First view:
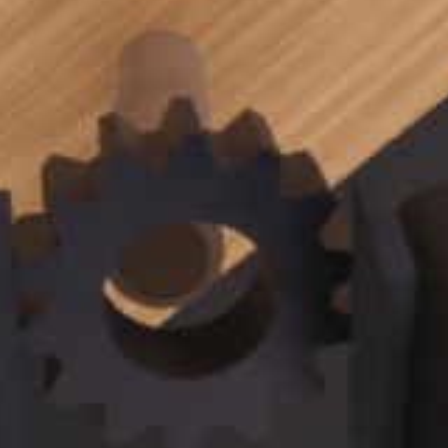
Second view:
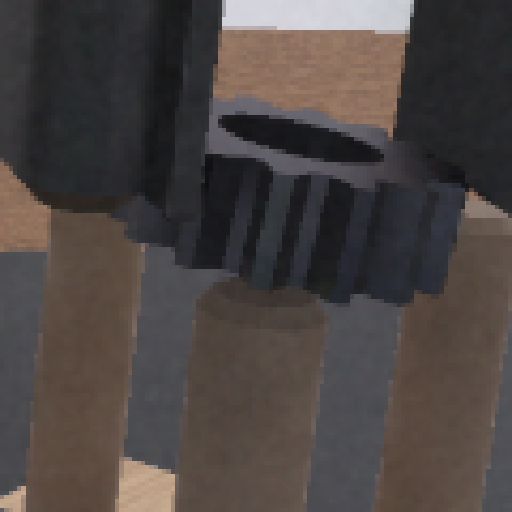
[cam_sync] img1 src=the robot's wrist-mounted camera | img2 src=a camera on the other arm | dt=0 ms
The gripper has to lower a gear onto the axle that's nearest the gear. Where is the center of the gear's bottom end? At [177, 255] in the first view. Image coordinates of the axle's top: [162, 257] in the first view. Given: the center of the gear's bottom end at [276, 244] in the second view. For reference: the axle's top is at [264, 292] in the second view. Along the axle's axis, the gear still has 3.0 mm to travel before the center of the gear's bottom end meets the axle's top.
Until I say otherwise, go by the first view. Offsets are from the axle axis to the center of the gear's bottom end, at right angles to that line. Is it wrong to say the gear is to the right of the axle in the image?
No

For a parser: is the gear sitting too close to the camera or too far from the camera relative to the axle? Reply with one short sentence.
It is too close to the camera.

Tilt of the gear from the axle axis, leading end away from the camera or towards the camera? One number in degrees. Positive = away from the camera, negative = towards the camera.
-2

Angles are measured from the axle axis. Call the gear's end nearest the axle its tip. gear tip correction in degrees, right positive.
5

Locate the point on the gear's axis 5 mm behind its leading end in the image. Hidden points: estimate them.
[185, 285]

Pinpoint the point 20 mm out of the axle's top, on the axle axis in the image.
[163, 380]

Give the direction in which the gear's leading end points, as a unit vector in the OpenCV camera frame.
[-0.10, -0.39, 0.91]

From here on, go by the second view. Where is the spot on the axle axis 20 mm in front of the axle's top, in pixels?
[298, 3]

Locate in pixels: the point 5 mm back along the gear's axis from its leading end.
[292, 175]

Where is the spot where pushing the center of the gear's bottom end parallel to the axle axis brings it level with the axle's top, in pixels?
[271, 286]

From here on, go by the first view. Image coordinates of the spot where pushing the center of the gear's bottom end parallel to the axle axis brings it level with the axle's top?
[177, 239]

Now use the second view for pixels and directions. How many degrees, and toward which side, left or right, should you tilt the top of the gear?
6 degrees, left

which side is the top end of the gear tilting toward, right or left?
right
